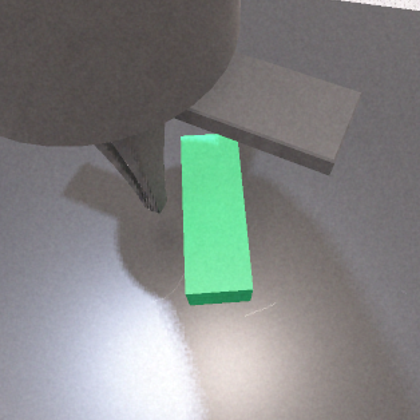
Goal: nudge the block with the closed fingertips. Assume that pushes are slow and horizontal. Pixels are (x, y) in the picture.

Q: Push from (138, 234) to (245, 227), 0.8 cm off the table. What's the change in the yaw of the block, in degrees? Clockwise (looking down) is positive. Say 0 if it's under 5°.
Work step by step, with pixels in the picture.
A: In the picture, it goes mostly right.
The center of mass is at (214, 215).
The push's line passes below the center of mass.
Pushing right, below the center of mass, turns it counterclockwise.
Answer: -39
